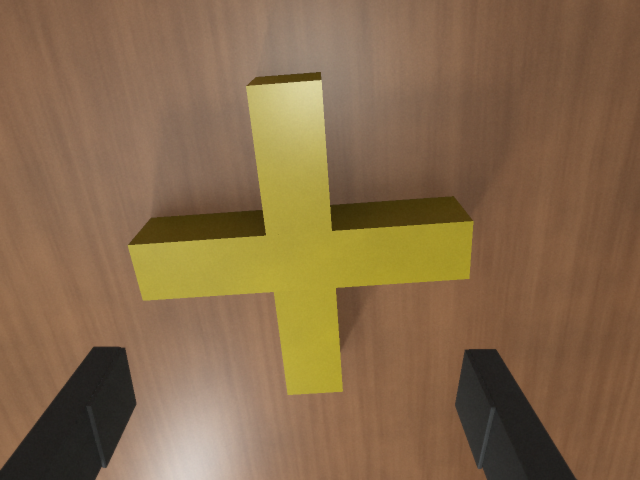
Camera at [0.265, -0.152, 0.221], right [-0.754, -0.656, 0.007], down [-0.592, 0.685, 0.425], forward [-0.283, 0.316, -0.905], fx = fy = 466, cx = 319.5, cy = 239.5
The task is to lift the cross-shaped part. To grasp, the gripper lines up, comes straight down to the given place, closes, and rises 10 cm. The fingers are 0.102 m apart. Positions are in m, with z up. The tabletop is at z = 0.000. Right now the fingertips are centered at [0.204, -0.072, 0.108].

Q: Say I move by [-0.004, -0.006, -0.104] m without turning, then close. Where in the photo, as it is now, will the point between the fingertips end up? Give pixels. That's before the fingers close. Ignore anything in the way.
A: [316, 233]

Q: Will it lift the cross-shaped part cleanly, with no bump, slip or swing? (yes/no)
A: no

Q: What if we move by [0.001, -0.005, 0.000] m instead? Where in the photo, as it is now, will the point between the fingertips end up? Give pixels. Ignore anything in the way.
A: [303, 365]

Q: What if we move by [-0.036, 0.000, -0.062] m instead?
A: [362, 322]

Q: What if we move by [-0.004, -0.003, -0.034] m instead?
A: [311, 314]

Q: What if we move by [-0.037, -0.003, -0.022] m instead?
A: [380, 381]
